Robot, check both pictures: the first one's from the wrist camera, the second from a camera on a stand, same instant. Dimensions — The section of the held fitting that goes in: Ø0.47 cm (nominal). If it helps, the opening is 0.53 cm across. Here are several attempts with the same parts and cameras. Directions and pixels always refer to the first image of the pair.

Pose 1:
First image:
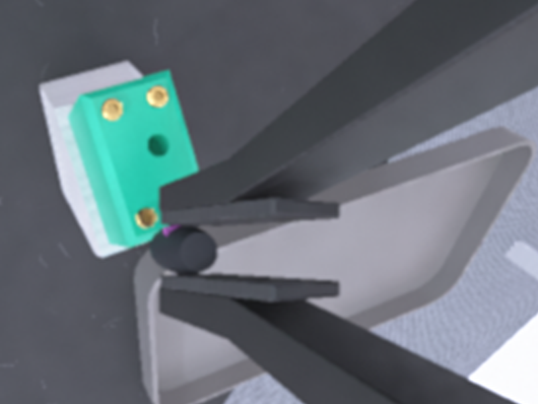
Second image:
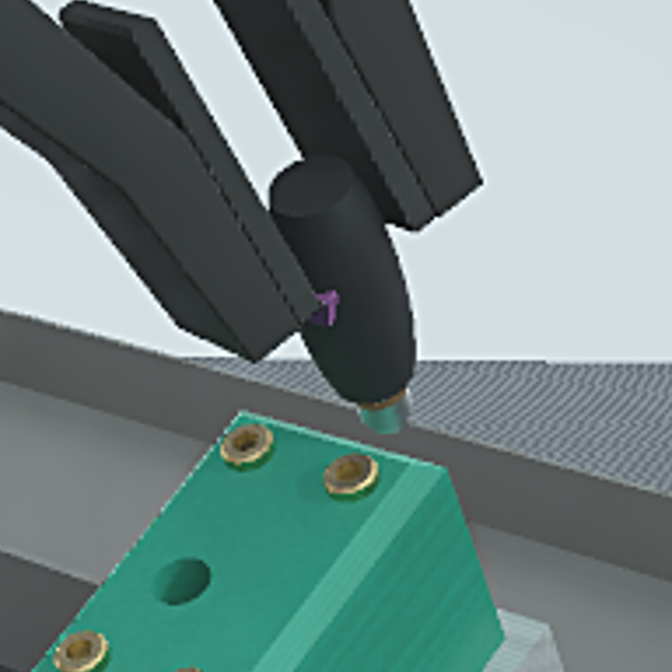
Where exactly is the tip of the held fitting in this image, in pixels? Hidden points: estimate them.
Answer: [157, 246]
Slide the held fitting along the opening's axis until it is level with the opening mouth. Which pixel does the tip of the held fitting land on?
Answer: [157, 246]

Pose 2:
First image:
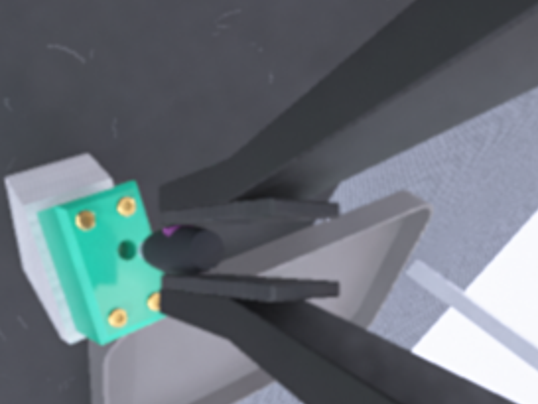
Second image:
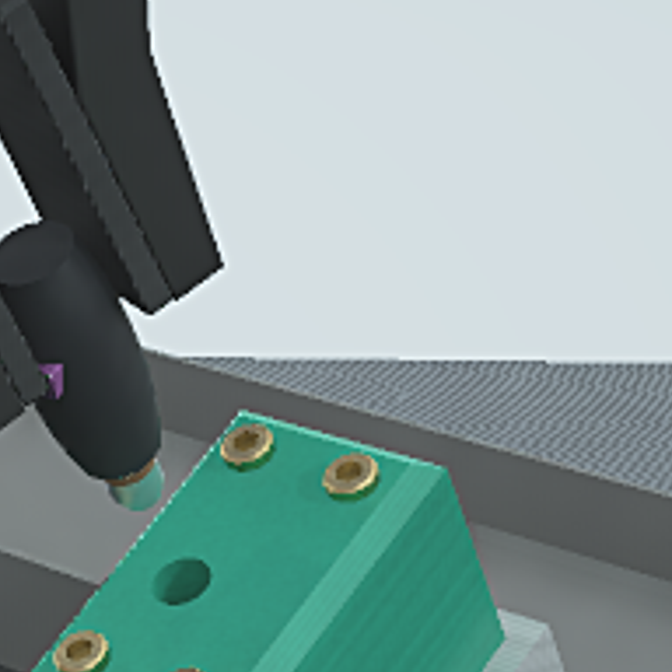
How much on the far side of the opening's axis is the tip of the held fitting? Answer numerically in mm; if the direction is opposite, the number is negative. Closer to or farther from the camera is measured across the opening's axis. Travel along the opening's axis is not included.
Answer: 0.0
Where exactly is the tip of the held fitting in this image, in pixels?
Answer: [144, 250]
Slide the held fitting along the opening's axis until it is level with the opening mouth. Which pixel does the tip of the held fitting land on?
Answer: [127, 250]

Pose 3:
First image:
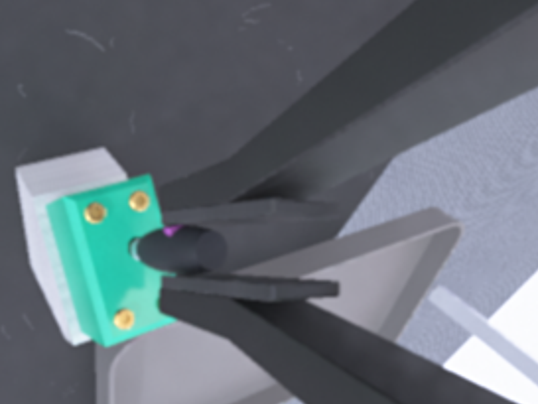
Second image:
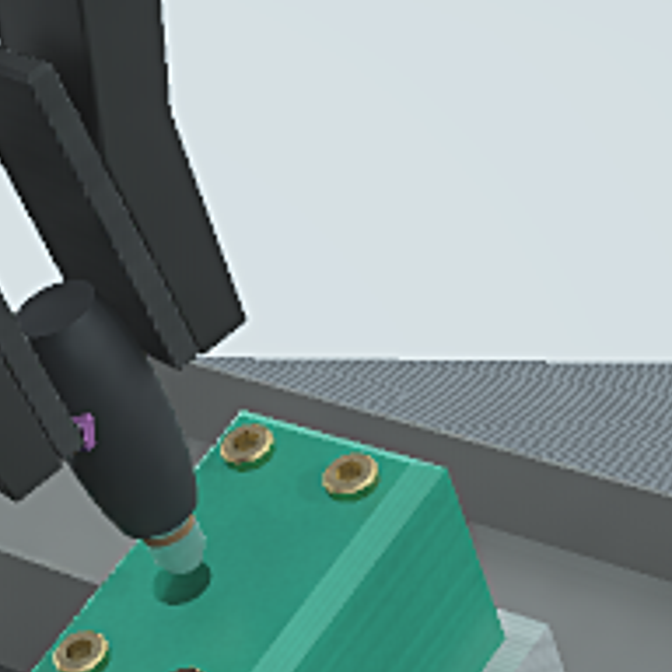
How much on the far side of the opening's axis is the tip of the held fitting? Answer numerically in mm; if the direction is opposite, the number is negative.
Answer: -1.6
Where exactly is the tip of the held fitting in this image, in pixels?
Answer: [136, 249]
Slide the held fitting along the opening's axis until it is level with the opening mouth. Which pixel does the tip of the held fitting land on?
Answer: [131, 249]
